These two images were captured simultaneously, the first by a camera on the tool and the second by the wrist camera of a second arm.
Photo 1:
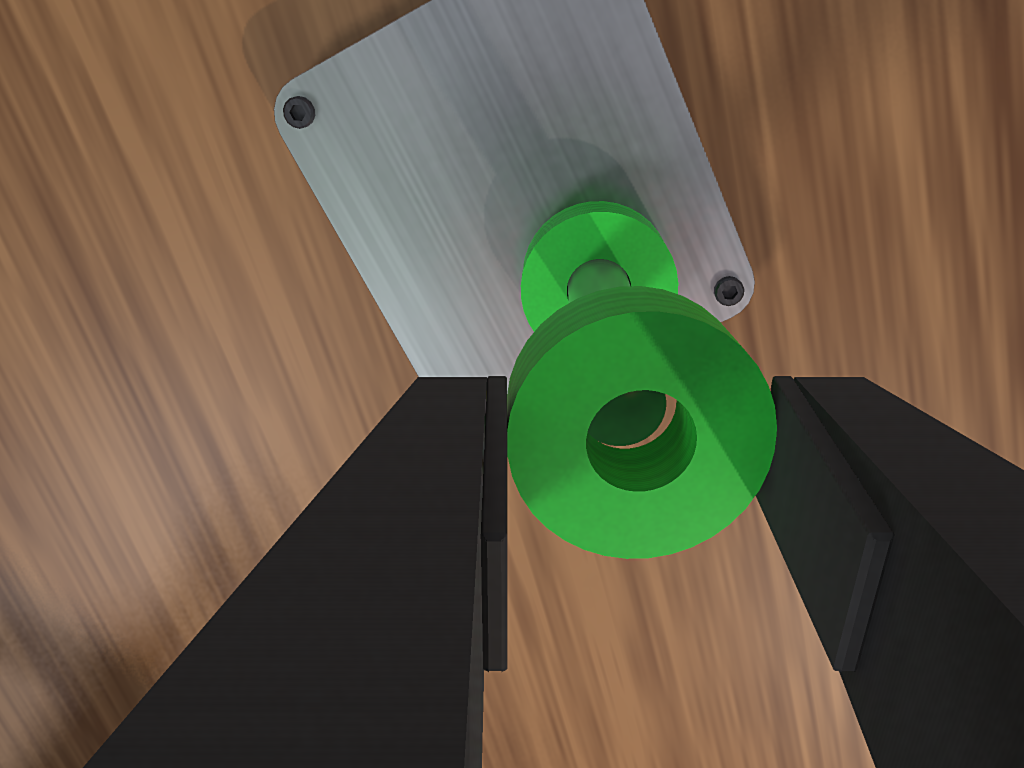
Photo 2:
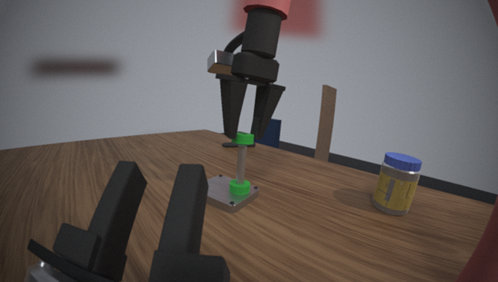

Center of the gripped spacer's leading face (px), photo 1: (626, 403)
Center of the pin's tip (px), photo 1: (620, 405)
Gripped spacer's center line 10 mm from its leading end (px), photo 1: (639, 437)
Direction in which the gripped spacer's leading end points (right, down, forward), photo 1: [0.00, -0.35, 0.94]
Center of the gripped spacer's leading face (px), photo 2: (242, 142)
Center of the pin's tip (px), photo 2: (242, 145)
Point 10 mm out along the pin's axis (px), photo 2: (243, 138)
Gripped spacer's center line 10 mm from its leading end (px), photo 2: (243, 134)
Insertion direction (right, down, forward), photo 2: [-0.07, 0.98, 0.19]
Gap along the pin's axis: 3.8 mm
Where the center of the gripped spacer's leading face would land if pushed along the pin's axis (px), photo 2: (242, 145)
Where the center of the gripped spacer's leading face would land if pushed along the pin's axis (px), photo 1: (624, 391)
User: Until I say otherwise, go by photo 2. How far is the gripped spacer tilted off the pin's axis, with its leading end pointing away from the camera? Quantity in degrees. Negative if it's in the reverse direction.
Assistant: -3.3
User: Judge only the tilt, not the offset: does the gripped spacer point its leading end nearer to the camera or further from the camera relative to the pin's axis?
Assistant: Nearer
